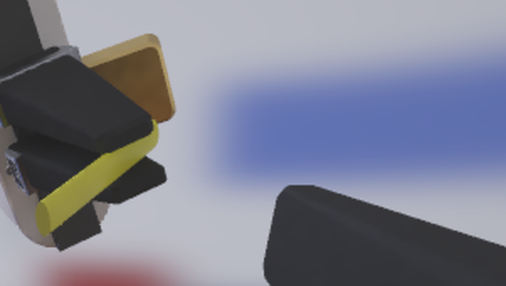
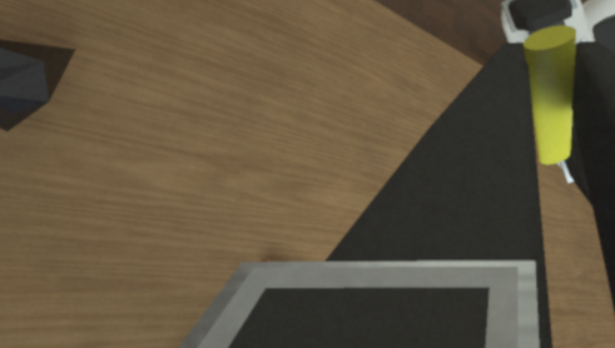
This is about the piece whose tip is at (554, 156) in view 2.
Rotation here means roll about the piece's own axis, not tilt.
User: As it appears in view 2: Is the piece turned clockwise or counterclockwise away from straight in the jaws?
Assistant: Counterclockwise

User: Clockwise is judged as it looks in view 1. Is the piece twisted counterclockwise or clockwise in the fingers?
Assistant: Clockwise

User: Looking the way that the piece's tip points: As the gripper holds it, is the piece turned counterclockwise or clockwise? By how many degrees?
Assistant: Counterclockwise, 15°
